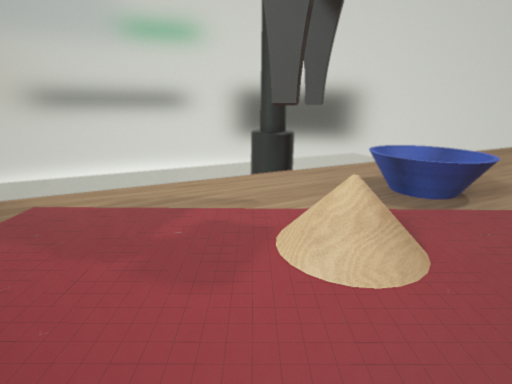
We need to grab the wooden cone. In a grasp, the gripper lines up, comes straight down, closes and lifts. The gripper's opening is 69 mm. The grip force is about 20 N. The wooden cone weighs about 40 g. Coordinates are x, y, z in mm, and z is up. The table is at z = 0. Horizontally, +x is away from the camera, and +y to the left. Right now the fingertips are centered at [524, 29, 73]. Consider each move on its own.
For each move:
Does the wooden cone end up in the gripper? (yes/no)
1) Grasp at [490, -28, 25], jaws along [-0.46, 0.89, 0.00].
no
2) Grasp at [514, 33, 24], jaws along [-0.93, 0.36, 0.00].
no
